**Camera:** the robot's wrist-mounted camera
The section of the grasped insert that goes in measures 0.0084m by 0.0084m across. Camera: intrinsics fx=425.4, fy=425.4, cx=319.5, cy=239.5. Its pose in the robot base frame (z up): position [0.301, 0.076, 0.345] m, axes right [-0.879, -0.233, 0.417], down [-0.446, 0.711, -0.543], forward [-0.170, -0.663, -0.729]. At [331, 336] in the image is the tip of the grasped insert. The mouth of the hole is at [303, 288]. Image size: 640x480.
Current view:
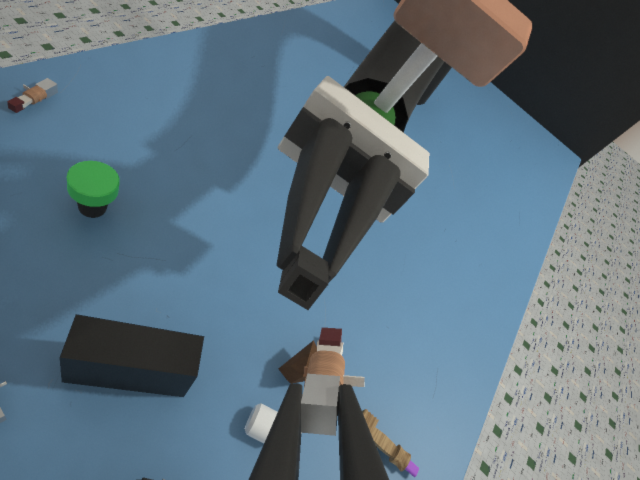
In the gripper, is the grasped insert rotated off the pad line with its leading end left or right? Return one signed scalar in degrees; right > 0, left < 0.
+6
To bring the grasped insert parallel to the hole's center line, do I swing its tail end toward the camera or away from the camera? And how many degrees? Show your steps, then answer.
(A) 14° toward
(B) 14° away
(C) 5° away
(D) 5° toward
If it were straight, the grasped insert would be seen about 35° from end-on
It's seen about 30° from end-on
Its tail end leans 35 - 30 = 5° toward the camera, so its leading end points away from the camera
Final answer: C
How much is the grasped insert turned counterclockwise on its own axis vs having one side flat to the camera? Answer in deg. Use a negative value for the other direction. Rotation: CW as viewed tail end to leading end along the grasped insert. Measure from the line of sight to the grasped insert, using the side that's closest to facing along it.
+7
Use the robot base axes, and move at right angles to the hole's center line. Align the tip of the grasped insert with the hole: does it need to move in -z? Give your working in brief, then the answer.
Move right ≈ -12.7 mm, along [-0.89, -0.21, 0.40]
Move away from the camera ≈ -16.4 mm, along [-0.45, 0.42, -0.79]
z: -12.7 × 0.4 + -16.4 × -0.79 = 7.9 mm
Final answer: no
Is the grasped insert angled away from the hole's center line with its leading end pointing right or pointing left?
right
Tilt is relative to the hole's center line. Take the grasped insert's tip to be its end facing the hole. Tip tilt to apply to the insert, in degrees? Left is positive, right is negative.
+6°
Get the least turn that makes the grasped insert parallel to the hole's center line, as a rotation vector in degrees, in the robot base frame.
[-1, -3, 6]
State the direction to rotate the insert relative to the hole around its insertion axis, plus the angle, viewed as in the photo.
clockwise, 34°
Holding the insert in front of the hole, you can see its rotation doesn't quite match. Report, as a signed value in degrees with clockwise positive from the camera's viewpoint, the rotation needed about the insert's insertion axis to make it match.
+34 degrees
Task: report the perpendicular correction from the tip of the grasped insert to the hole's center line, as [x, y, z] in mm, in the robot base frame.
[18.7, -4.2, 7.8]
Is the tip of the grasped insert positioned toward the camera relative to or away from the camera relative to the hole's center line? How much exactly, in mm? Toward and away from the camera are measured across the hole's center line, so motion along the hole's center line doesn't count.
16.4 mm away
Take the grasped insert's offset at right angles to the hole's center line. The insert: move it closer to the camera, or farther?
Closer
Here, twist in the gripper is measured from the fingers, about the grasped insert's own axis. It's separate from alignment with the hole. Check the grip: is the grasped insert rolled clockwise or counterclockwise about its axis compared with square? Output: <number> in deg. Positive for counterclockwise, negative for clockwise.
0
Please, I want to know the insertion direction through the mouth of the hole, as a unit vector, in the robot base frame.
[0.00, -0.88, -0.47]
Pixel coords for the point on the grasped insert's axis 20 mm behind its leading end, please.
[327, 363]
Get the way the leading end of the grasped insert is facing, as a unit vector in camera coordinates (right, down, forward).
[0.11, -0.30, 0.95]
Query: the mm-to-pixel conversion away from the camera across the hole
2.1
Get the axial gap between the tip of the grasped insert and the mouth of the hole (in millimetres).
11.1
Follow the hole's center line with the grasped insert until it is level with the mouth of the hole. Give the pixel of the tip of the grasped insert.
[331, 322]
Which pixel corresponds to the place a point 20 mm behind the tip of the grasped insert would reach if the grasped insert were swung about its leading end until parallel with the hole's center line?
[332, 367]
